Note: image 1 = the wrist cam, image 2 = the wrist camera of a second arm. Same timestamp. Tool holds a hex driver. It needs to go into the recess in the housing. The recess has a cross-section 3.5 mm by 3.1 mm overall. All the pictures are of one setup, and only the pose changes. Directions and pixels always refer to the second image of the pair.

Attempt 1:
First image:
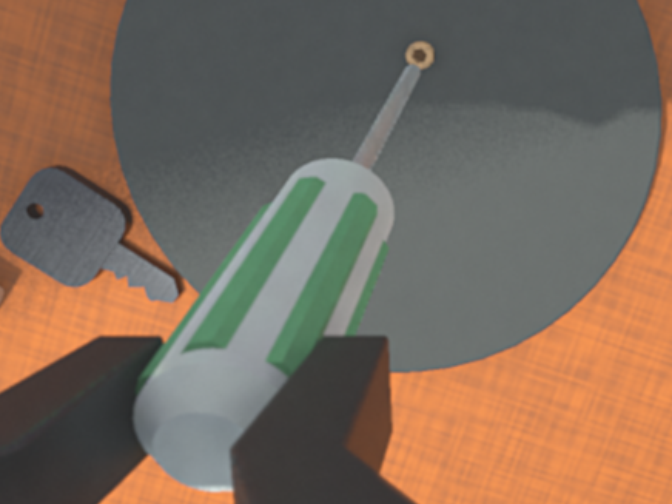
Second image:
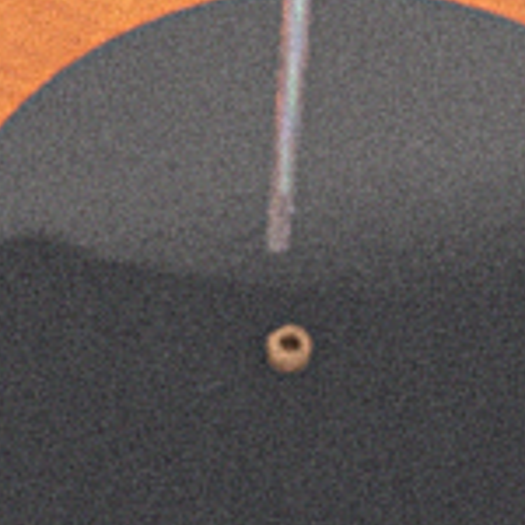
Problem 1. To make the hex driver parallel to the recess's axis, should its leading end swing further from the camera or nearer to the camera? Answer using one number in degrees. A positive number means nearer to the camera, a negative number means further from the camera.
-14
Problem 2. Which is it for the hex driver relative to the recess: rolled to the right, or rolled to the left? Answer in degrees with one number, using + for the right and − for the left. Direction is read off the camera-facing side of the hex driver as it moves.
19
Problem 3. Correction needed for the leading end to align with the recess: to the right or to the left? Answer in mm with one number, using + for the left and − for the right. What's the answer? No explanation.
-2.2
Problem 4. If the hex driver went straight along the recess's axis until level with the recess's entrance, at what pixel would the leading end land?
(274, 331)
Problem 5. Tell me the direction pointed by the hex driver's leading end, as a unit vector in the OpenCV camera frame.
[-0.07, 0.82, 0.56]

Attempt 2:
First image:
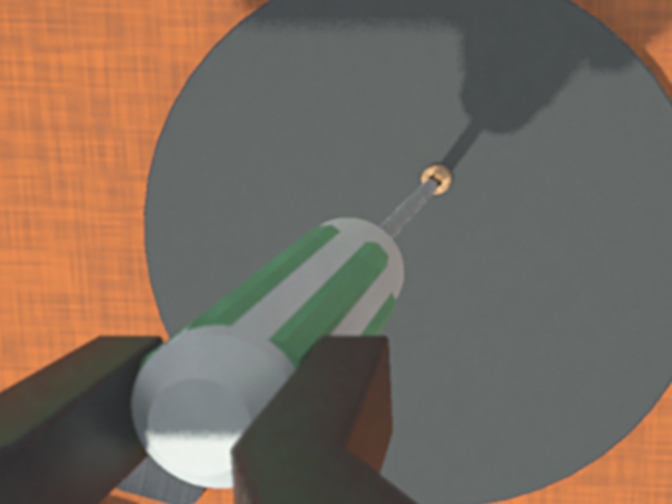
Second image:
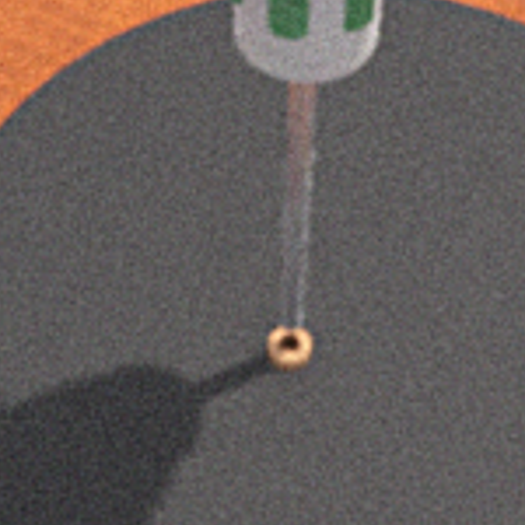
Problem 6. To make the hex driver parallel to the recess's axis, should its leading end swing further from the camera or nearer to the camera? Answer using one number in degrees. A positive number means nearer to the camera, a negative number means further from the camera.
0
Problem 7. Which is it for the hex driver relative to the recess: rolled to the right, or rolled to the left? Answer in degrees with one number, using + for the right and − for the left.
0
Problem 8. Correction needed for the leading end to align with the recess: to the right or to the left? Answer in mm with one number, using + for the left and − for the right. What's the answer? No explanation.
0.0
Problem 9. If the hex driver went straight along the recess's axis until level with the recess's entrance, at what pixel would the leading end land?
(289, 342)
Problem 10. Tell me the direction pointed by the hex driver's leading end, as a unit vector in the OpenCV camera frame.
[-0.03, 0.66, 0.75]

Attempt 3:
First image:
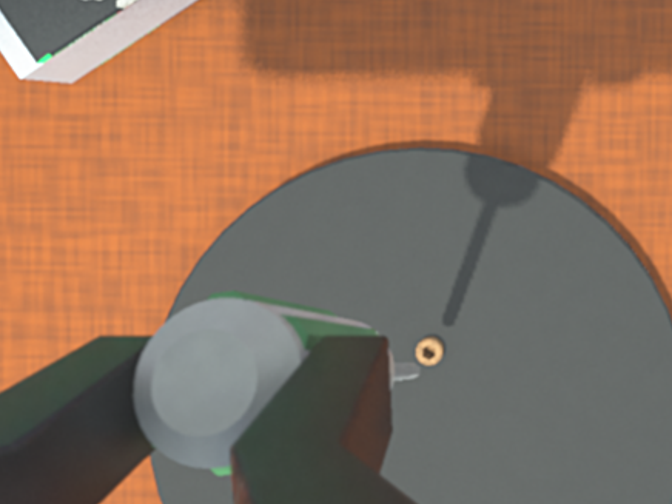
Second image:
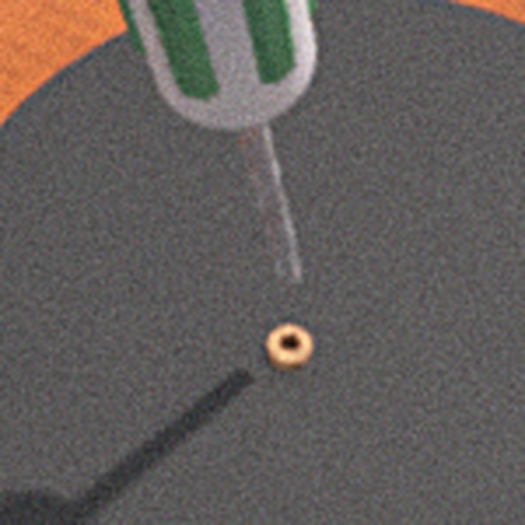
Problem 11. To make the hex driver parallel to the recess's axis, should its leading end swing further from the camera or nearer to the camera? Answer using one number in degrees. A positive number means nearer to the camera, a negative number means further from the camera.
14
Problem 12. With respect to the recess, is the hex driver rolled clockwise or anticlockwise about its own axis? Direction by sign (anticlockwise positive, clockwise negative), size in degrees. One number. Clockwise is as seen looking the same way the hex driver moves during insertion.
-1
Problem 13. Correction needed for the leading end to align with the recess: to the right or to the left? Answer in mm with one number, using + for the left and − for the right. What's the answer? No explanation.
-0.4
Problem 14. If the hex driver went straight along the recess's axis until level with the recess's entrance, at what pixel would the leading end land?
(286, 348)
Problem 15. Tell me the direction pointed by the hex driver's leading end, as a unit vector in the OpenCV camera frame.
[0.09, 0.46, 0.88]

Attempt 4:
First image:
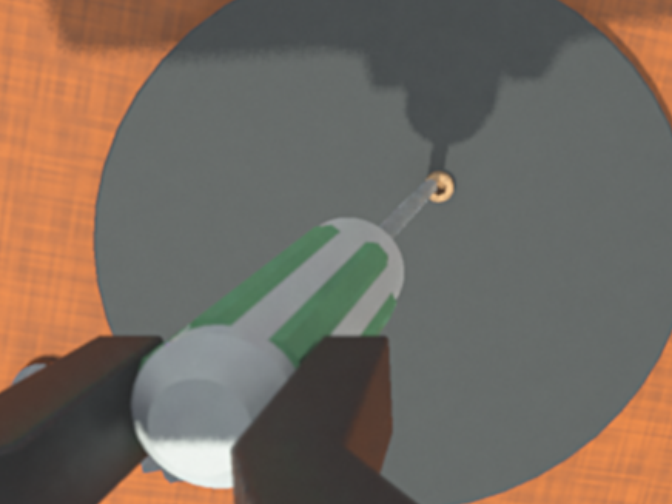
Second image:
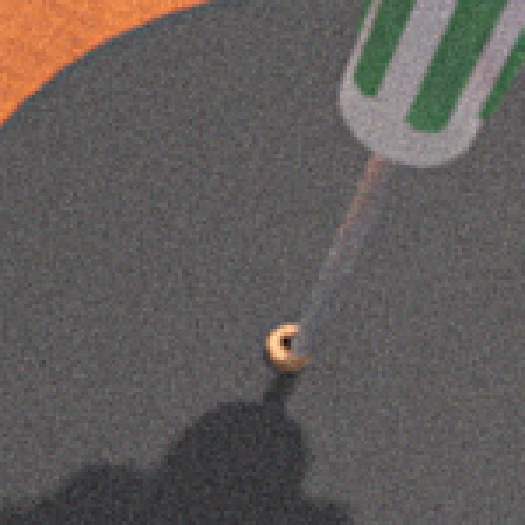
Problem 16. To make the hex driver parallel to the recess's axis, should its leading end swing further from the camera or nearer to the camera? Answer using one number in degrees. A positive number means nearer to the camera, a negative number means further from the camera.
4
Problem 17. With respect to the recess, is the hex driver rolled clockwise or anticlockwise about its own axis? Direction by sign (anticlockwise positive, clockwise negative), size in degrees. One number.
13
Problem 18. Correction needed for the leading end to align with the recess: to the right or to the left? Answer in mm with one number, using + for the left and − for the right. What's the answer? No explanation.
1.5
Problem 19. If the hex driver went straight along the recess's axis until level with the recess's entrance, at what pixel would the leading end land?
(299, 349)
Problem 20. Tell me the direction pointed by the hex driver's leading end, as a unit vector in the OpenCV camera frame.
[-0.20, 0.59, 0.79]
